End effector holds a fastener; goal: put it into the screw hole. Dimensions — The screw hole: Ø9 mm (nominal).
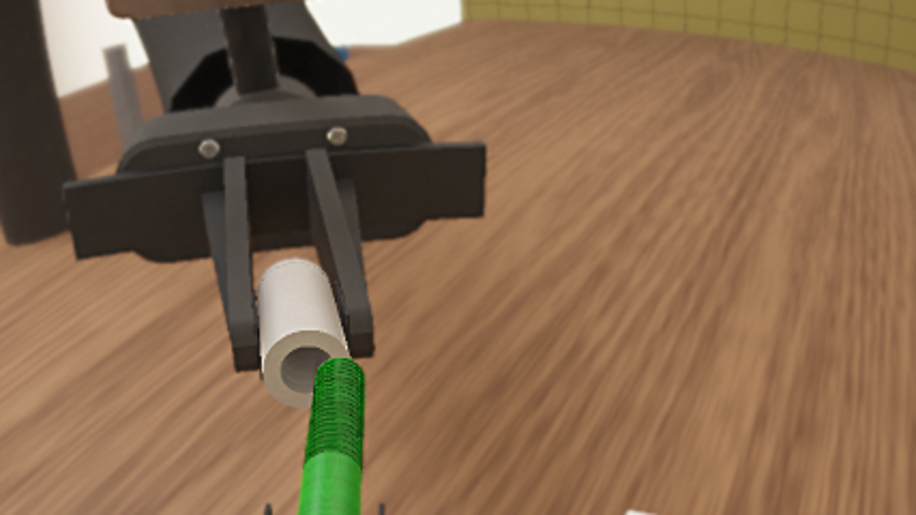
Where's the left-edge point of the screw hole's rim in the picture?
(280, 376)
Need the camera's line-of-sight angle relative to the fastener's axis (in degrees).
32
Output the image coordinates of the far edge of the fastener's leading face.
(344, 399)
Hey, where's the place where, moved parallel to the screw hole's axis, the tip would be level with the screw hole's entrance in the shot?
(333, 349)
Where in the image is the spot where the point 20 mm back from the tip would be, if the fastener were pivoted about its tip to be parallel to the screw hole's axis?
(358, 451)
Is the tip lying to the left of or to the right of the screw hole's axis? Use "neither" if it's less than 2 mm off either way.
Right
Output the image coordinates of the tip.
(340, 378)
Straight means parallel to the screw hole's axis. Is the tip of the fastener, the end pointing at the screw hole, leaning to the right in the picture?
Yes
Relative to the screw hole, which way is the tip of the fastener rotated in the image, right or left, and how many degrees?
Right, 10 degrees
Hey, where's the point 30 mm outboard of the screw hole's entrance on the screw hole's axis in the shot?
(326, 477)
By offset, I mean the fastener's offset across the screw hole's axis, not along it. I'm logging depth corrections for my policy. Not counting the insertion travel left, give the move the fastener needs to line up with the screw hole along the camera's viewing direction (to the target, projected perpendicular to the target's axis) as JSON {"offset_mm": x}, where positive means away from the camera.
{"offset_mm": 2.8}
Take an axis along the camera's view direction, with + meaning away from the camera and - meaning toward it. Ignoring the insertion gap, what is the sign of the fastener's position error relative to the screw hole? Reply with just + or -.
-
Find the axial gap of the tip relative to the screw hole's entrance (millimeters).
9.7
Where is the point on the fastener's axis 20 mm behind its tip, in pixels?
(333, 456)
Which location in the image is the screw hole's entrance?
(307, 370)
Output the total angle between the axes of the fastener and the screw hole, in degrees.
10
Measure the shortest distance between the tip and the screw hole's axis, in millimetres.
5.6
